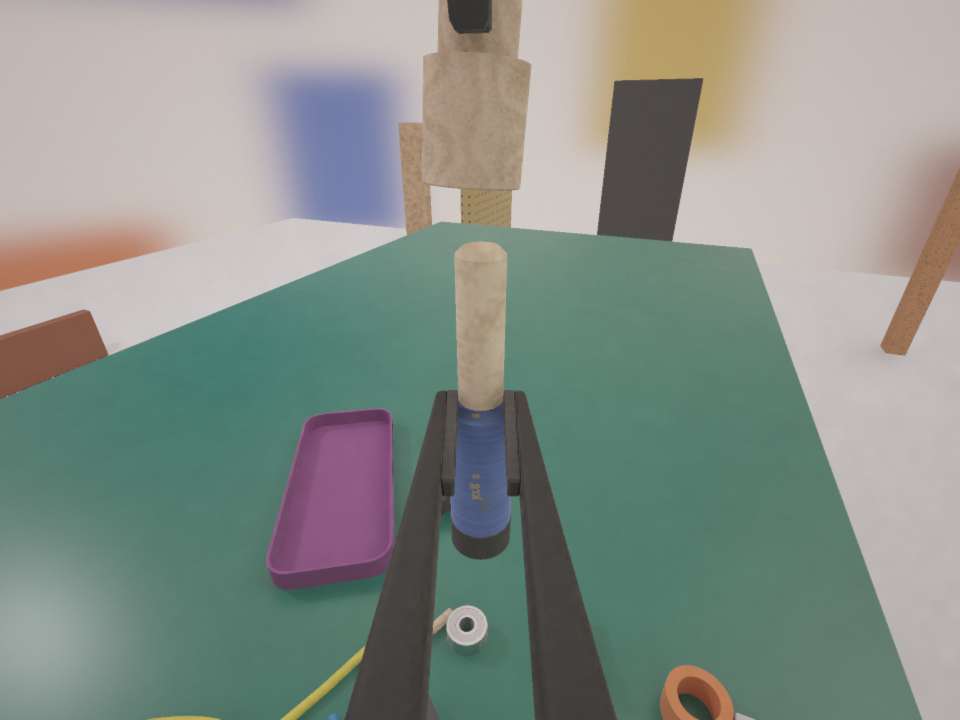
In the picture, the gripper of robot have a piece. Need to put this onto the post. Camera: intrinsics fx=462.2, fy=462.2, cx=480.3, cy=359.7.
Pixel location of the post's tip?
(480, 246)
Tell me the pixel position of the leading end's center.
(471, 185)
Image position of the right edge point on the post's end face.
(499, 246)
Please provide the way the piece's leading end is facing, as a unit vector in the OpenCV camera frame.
[-0.06, 0.91, 0.42]
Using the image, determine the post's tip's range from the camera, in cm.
9.7 cm
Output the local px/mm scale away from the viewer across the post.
1.3
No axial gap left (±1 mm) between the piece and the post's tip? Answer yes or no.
No
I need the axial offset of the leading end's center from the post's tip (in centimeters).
1.17 cm
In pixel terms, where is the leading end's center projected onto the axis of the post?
(480, 185)
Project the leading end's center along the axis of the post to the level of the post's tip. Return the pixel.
(471, 246)
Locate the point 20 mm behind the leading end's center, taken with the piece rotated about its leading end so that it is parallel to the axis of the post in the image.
(470, 62)
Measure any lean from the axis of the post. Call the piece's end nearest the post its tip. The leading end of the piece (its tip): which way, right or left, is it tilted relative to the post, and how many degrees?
Left, 4°
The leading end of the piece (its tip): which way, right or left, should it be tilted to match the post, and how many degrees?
Right, 4°
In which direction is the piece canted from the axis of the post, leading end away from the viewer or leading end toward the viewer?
Toward
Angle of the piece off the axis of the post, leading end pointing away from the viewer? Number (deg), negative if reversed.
-4
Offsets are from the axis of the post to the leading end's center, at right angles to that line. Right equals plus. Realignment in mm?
1.8 mm
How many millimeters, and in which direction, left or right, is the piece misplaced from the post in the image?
1.8 mm, left
